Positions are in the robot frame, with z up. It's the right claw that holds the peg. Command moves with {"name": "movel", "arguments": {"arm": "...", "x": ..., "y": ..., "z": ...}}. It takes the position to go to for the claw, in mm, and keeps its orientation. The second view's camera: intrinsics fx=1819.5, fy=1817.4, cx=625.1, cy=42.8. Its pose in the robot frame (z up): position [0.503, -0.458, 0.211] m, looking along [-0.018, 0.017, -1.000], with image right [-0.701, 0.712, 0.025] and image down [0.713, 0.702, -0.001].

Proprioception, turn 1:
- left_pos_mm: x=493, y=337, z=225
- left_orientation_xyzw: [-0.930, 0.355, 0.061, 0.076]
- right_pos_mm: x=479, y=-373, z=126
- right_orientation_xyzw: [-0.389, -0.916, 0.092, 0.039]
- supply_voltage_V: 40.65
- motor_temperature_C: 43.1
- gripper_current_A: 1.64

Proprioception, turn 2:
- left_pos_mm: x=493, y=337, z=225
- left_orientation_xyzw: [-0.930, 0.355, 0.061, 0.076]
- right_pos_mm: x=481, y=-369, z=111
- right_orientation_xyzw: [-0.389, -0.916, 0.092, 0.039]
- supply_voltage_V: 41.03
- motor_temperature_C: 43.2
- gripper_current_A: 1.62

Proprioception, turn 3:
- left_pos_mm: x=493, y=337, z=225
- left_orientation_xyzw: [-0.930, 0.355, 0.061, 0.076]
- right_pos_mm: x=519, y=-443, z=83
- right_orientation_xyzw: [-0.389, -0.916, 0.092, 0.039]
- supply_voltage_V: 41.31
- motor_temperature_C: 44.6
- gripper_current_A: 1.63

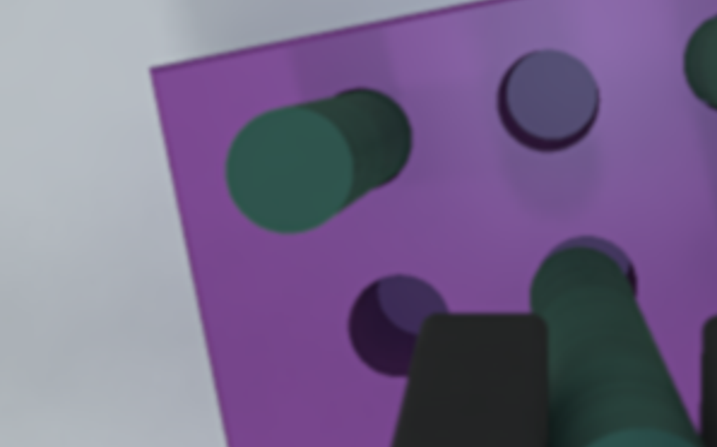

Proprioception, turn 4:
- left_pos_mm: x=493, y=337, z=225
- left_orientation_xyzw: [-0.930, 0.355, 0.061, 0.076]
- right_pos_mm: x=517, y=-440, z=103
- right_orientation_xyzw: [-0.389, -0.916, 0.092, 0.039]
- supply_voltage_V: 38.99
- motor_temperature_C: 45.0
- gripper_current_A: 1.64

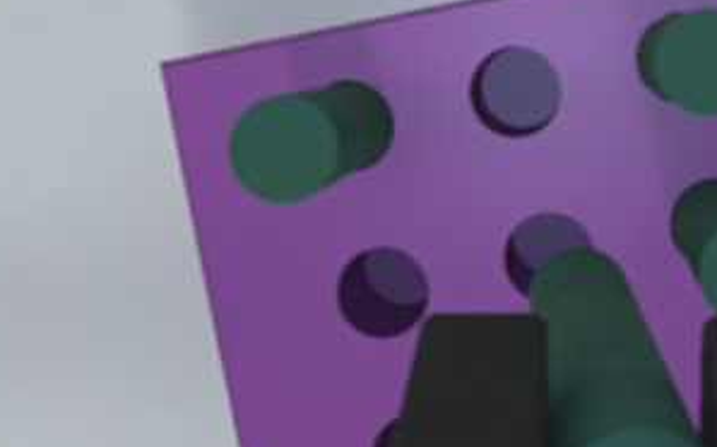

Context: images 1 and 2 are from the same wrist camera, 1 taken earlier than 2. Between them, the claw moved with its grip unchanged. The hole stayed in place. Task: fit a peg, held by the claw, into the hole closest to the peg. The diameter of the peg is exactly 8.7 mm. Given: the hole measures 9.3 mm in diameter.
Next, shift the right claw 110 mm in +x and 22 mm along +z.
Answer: {"name": "movel", "arguments": {"arm": "right", "x": 627, "y": -440, "z": 125}}
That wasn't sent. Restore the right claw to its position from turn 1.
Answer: {"name": "movel", "arguments": {"arm": "right", "x": 479, "y": -373, "z": 126}}
